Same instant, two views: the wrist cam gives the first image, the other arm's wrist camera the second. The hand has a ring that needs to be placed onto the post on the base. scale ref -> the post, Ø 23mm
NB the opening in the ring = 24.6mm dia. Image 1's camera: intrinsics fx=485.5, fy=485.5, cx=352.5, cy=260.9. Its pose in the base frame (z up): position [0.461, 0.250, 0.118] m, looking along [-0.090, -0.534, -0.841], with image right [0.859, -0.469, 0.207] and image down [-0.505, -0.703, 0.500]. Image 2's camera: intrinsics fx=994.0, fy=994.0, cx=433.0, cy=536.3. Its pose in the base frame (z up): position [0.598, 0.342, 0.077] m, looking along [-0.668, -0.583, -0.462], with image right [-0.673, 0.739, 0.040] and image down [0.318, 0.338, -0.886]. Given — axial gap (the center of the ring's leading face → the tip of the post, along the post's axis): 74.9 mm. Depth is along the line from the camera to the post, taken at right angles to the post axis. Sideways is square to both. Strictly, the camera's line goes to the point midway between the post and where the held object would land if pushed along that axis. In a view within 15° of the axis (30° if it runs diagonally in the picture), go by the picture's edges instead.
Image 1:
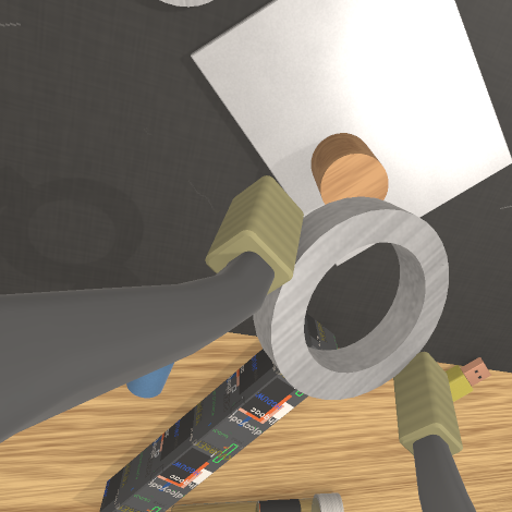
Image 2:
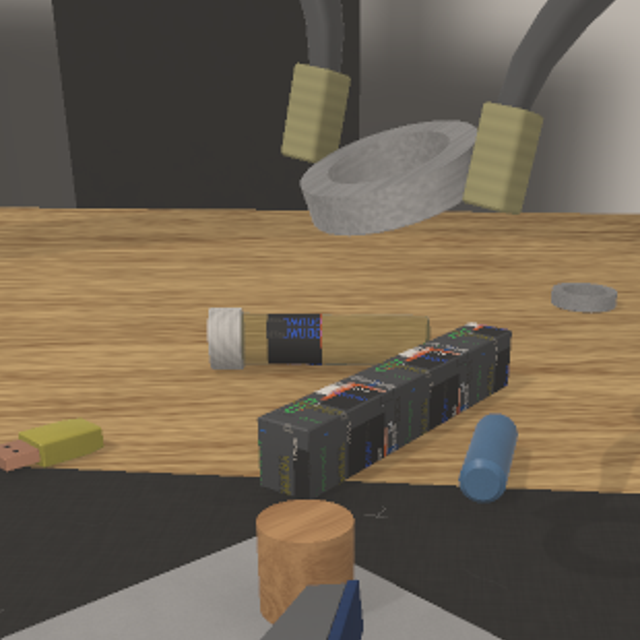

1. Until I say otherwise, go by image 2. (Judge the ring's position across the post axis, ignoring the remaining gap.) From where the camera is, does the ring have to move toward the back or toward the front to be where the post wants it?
back
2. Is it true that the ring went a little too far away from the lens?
No
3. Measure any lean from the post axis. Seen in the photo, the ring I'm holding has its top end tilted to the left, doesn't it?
Yes
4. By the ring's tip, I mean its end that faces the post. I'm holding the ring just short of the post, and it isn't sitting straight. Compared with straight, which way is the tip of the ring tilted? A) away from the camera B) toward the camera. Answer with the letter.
A
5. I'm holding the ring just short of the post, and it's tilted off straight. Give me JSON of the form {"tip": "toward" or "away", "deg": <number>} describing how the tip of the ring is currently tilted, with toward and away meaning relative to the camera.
{"tip": "away", "deg": 9.6}
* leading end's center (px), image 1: (345,291)
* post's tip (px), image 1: (355,187)
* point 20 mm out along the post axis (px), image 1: (369,212)
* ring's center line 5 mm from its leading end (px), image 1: (360,303)
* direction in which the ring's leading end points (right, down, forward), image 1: [-0.52, -0.37, 0.77]
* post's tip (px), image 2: (305,520)
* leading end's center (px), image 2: (399,195)
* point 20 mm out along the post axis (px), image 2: (303,441)
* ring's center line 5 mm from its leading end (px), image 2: (392,170)
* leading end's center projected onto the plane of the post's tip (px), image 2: (391,532)
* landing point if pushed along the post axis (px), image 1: (299,158)
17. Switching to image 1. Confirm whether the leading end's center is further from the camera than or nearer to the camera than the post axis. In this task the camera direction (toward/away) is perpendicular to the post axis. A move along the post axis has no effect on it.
nearer
